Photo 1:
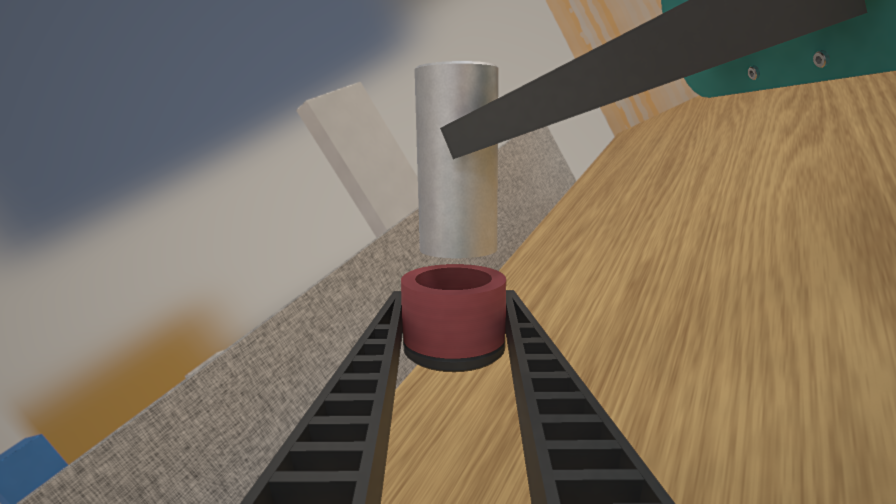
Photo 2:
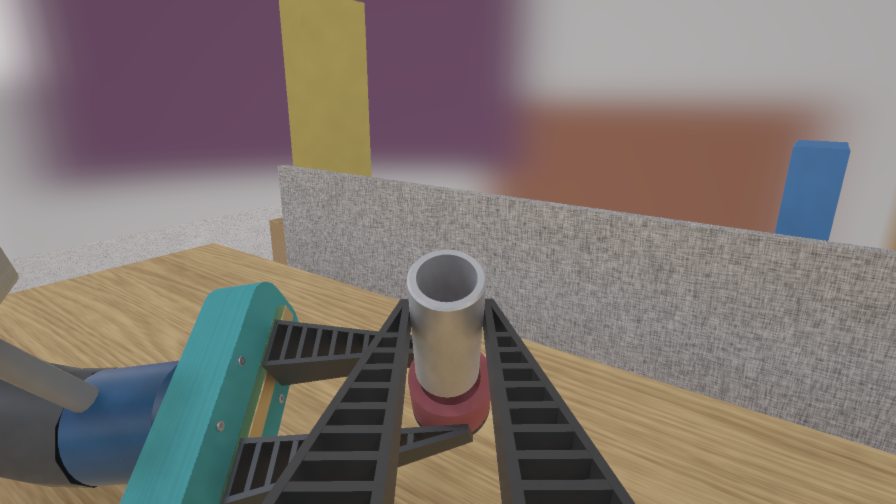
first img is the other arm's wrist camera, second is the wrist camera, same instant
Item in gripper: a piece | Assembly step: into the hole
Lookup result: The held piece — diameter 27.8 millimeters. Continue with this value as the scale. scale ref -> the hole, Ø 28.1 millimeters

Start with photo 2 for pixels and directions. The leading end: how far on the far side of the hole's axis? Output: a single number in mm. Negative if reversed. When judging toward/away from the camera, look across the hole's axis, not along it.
-1.9
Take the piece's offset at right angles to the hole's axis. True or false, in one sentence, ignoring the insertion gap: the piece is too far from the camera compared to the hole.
False, it is not too far from the camera.
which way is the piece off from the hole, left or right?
left
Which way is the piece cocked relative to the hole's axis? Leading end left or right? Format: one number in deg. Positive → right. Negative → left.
-1.3
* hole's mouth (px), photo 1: [453, 278]
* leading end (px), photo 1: [458, 249]
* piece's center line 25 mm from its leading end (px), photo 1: [457, 179]
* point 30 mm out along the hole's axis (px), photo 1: [452, 196]
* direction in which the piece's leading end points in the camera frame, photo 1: [0.02, 0.98, 0.22]
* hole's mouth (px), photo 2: [449, 376]
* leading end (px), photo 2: [447, 367]
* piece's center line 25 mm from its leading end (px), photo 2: [447, 336]
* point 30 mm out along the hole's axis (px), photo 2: [448, 340]
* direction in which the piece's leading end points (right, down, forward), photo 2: [0.00, 0.67, 0.74]
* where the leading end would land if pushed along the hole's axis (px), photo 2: [447, 380]
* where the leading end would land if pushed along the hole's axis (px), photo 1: [458, 278]
